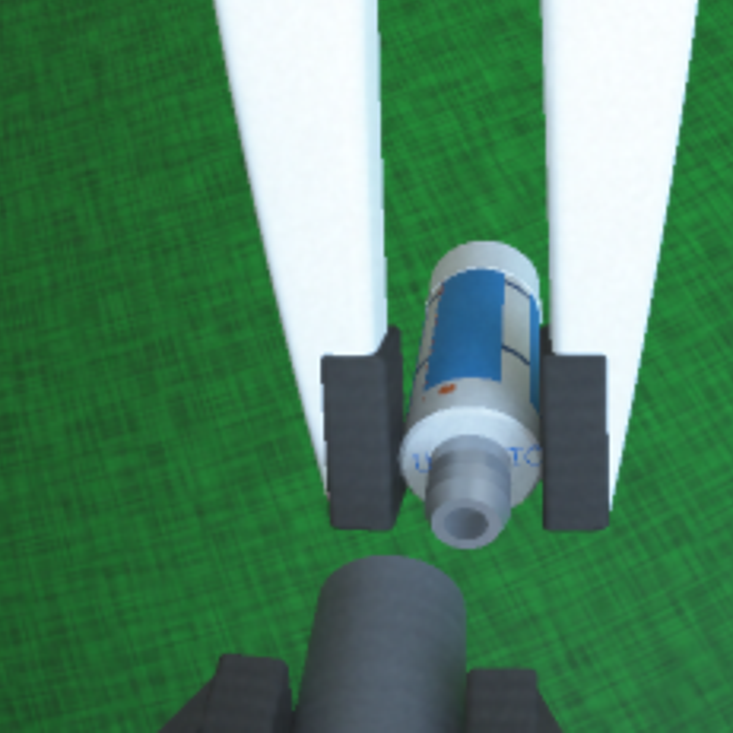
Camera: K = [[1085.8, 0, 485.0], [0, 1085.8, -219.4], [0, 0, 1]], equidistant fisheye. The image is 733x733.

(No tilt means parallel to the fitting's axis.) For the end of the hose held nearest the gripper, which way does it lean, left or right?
right

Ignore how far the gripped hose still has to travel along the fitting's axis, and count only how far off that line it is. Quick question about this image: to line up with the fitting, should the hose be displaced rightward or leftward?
It should be displaced rightward.

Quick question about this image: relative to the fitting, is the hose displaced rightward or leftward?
It's displaced leftward.

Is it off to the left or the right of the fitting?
left

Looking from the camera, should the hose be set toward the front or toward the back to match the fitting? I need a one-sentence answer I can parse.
It should be set toward the front.

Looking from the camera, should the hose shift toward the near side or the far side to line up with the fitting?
Near side

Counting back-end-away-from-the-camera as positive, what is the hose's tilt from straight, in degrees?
-5 degrees

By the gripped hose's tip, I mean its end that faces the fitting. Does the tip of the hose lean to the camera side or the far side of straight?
It leans to the far side, by 5°.

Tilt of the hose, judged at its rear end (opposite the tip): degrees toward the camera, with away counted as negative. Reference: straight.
5°
